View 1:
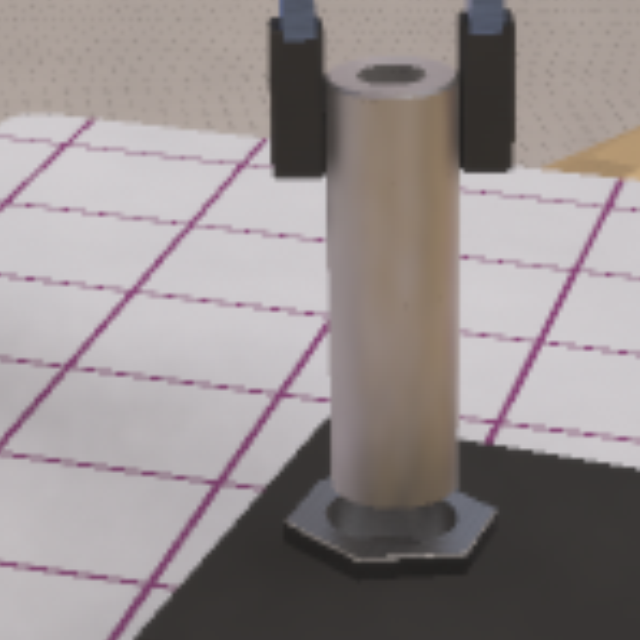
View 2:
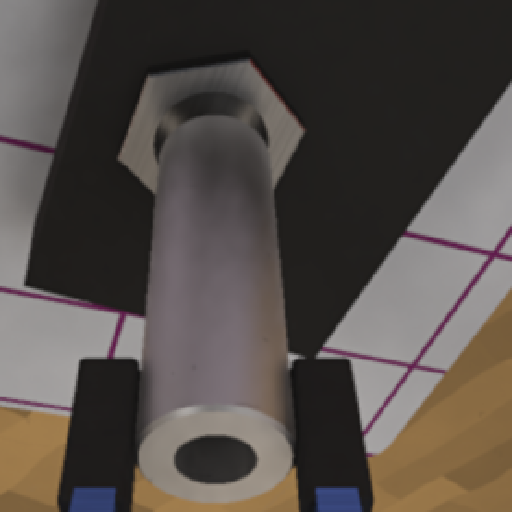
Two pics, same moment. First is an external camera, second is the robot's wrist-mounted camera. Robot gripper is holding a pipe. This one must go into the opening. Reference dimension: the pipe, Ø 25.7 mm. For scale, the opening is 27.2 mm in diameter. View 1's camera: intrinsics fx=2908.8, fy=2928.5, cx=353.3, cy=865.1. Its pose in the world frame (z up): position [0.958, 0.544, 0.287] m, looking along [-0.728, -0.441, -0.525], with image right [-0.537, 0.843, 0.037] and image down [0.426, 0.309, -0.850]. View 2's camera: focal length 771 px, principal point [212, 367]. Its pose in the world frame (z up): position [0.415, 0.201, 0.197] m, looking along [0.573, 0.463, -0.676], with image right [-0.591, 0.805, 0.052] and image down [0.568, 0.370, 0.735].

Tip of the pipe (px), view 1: [395, 481]
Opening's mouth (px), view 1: [391, 514]
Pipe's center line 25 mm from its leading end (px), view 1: [394, 365]
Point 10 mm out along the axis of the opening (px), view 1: [393, 469]
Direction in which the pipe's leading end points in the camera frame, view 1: [0.01, 0.85, 0.53]
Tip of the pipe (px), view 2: [214, 166]
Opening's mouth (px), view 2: [211, 146]
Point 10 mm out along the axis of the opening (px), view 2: [213, 169]
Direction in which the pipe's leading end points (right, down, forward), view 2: [0.00, -0.73, 0.68]
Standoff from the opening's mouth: 8 mm
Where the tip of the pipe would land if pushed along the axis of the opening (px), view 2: [212, 148]
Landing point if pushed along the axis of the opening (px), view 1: [393, 516]
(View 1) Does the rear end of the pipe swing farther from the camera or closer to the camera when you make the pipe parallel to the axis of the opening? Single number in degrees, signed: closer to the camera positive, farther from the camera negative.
-0.2
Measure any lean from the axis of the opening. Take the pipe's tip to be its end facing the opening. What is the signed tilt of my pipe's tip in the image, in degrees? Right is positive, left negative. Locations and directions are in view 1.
3.0°
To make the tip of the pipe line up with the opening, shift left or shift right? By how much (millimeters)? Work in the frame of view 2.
0 mm
